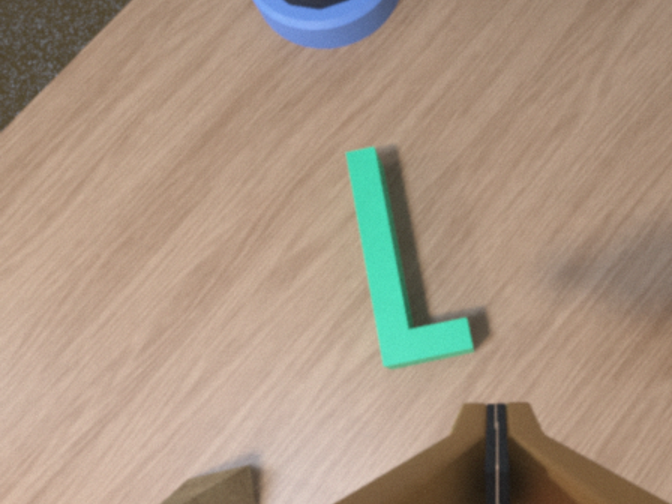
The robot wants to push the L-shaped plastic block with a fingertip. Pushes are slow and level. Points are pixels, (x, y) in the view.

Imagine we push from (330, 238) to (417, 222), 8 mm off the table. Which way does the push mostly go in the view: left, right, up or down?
right

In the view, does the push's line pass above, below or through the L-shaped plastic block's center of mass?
Above it

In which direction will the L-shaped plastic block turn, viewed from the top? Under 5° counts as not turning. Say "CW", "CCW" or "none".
CW
